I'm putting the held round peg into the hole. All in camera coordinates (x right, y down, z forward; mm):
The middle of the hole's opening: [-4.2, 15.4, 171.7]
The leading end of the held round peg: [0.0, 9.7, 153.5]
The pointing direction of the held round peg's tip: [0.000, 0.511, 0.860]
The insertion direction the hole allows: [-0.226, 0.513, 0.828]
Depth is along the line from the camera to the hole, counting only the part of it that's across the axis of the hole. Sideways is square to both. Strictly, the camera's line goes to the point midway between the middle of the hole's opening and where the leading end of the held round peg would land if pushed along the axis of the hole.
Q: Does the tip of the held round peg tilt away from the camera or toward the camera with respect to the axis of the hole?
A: away
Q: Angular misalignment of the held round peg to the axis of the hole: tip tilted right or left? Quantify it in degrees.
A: right, 12 deg
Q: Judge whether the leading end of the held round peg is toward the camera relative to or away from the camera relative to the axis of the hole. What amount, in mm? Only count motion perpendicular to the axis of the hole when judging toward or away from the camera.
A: toward, 4.4 mm
